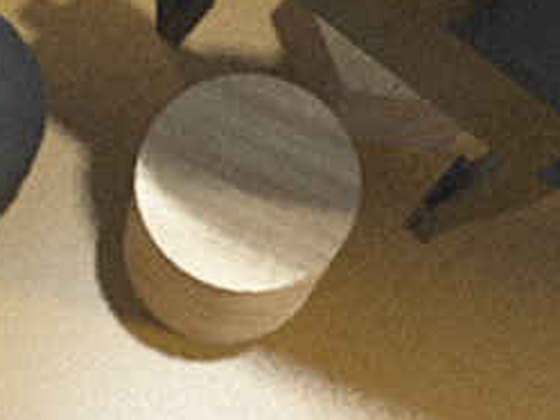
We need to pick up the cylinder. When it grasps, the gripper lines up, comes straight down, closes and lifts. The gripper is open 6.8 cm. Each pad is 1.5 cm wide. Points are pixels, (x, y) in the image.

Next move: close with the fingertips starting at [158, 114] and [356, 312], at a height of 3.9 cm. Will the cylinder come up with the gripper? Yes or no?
Yes
